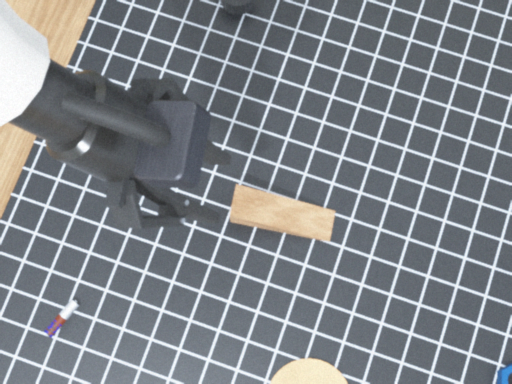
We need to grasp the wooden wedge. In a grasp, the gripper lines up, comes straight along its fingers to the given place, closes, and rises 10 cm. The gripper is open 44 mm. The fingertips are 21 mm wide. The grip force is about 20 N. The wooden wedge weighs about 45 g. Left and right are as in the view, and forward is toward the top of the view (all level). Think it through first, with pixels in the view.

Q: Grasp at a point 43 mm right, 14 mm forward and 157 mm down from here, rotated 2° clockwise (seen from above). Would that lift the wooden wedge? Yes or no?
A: Open fingertips: (259, 230) and (267, 190)
Their height above the table: 24 mm
Way in: clear.
The fingers overlap it by 15 mm from their tips.
Width at the pads: 34 mm
Once gripped, the pads press on it head-on.
Weight: about 45 g
Center of mass: (269, 211)
The pads can hold that.
Answer: Yes
